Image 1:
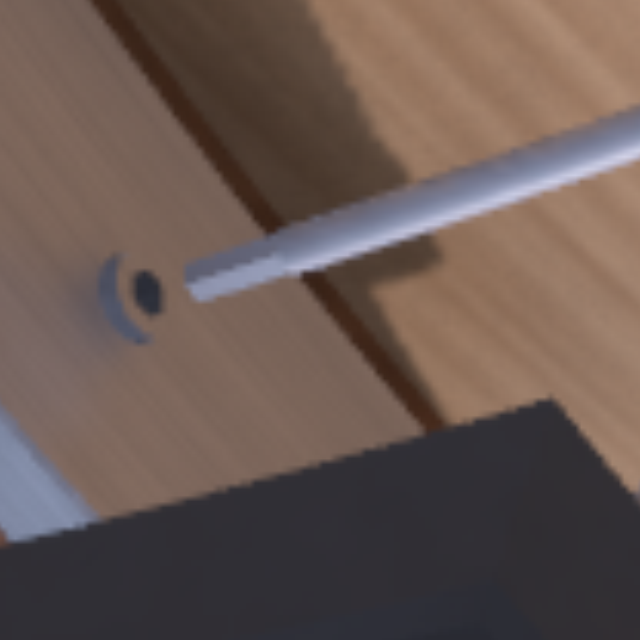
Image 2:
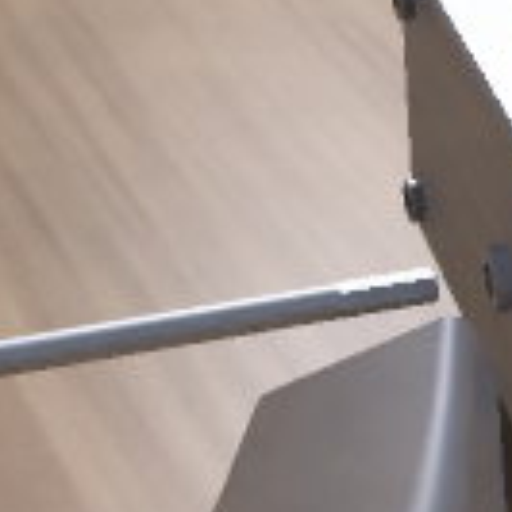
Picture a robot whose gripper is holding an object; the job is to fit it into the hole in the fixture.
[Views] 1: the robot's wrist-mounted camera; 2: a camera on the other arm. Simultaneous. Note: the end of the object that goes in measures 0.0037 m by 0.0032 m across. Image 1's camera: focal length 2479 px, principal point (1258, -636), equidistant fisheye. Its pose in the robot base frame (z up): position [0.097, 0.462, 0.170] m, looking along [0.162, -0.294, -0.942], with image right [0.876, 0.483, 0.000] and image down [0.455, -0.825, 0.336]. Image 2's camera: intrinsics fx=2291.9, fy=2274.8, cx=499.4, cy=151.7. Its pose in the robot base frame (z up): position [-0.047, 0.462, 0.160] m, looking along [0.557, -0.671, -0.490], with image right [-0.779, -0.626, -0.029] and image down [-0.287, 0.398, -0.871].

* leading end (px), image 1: (196, 281)
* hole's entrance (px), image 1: (148, 293)
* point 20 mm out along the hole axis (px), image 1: (337, 231)
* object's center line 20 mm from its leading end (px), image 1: (392, 216)
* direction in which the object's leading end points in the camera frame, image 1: [-0.91, 0.40, 0.14]
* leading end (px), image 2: (435, 284)
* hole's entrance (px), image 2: (488, 280)
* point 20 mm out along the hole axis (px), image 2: (297, 312)
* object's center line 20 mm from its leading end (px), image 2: (242, 317)
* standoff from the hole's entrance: 5.6 mm
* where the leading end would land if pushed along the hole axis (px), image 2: (488, 275)
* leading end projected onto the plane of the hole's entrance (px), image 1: (145, 298)

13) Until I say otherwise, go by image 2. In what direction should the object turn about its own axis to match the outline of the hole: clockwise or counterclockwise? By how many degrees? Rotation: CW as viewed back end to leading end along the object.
Can't tell exactly from this view: somewhere between 28 degrees clockwise and 14 degrees counterclockwise. I'd look again from closer, or from another side.
